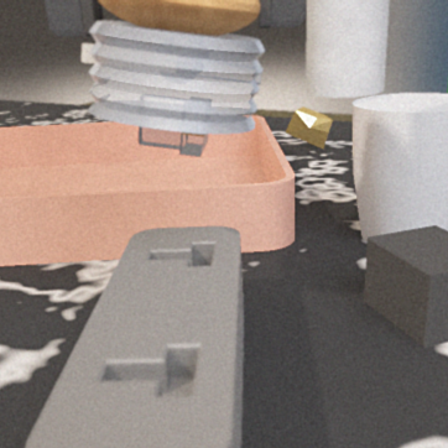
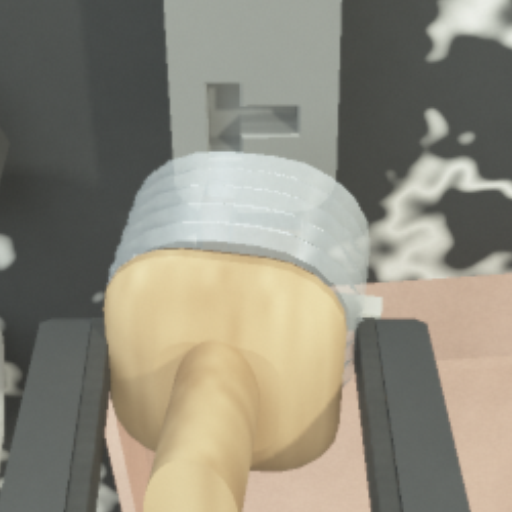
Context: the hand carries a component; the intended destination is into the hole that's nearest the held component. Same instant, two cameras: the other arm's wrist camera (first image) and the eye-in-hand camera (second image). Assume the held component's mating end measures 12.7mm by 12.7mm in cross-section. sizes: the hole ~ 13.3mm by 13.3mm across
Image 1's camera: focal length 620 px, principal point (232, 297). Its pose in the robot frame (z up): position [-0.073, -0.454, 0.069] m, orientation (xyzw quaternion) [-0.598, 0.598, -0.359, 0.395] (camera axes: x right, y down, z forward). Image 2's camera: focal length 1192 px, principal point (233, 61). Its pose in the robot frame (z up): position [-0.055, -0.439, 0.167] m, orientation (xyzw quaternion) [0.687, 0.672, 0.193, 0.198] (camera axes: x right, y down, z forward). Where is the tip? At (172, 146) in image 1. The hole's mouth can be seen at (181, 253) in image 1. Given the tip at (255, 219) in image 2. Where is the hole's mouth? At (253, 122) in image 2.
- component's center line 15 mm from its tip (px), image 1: (178, 65)
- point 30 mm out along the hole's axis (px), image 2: (256, 257)
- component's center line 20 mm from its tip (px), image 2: (232, 327)
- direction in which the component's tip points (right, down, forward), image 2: [0.15, -0.54, 0.83]
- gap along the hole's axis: 22.2 mm
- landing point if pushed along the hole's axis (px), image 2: (253, 123)
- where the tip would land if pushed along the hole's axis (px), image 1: (181, 253)

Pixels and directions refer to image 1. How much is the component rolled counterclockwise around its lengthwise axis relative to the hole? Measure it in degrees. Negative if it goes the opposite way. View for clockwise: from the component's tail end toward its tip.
-2

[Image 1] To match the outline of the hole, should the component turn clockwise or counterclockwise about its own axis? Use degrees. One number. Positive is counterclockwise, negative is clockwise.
2

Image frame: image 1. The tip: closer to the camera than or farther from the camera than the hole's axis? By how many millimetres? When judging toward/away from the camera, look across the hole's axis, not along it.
0.2 mm farther

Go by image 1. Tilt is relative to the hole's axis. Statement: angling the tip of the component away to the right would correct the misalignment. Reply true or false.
true
